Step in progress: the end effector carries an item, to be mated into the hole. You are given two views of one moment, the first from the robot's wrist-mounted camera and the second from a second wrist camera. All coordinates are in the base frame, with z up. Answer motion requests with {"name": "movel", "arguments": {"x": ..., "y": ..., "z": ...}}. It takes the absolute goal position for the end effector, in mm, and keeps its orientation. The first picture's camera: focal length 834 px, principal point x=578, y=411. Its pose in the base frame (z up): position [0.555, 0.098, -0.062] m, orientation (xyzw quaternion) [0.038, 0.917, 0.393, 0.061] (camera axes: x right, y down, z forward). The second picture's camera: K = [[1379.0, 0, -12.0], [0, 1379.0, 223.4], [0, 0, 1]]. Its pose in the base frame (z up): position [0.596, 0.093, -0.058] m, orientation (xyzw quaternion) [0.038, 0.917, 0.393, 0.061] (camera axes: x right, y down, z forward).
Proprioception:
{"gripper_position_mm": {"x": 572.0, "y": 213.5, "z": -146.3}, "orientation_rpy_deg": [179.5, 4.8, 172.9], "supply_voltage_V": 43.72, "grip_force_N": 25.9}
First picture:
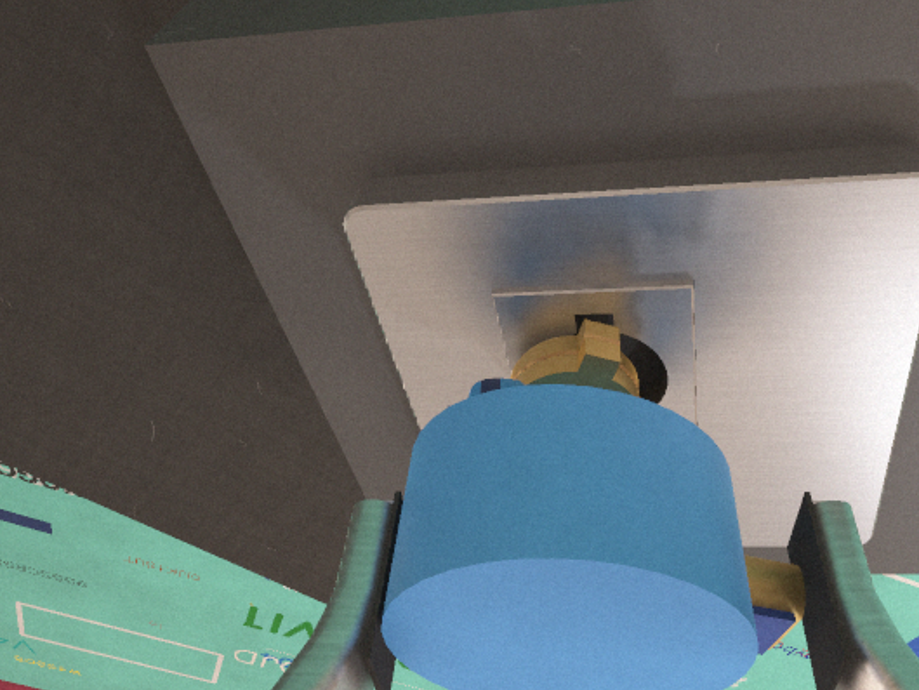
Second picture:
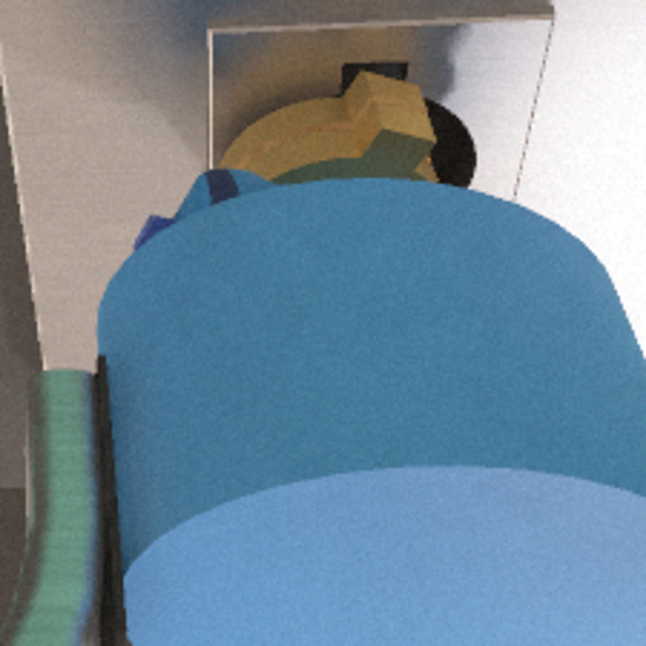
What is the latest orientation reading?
[179.5, 4.8, 172.9]
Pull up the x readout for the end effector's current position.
572.0 mm
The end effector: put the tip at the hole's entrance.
{"name": "movel", "arguments": {"x": 566.4, "y": 214.5, "z": -147.5}}
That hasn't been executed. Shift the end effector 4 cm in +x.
{"name": "movel", "arguments": {"x": 612.0, "y": 213.5, "z": -146.3}}
